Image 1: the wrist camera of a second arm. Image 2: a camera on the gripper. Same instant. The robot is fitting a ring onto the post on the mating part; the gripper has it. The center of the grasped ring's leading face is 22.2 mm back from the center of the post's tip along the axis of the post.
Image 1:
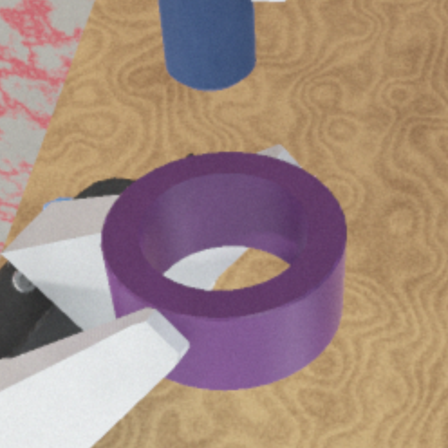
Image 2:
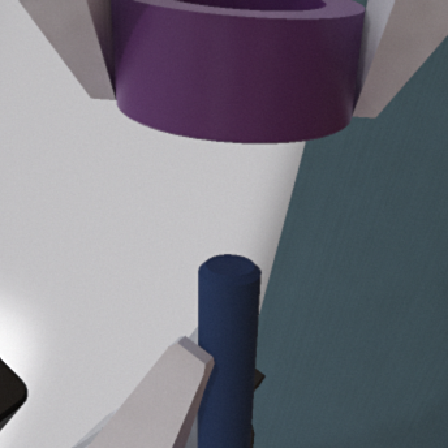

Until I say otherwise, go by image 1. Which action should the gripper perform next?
It's lined up and straight, so slide it straight on.
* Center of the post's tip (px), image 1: (211,70)
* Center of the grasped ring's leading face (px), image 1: (223,228)
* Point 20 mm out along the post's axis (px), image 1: (222,215)
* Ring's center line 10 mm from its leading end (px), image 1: (228,285)
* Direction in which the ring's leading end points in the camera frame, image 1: [-0.02, -0.62, -0.79]
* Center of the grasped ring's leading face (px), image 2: (235,108)
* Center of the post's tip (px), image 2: (230,264)
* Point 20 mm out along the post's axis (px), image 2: (235,126)
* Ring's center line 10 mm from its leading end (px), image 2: (238,23)
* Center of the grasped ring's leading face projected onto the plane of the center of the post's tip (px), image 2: (230,264)
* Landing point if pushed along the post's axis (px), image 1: (211,70)
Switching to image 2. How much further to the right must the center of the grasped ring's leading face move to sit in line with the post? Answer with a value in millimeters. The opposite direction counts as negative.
0.0
